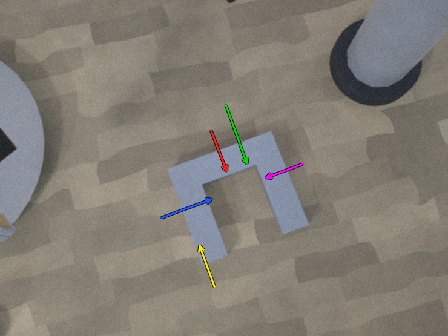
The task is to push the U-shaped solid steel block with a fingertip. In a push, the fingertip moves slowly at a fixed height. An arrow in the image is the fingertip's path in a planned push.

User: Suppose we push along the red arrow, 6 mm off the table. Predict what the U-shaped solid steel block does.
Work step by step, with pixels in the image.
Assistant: The push goes from (211, 130) to (226, 170).
In the image, it goes mostly down.
The center of mass is at (234, 190).
The push's line passes through the center of mass.
Pushing down, through the center of mass, slides it with almost no turn.
Answer: It slides along with almost no turn.
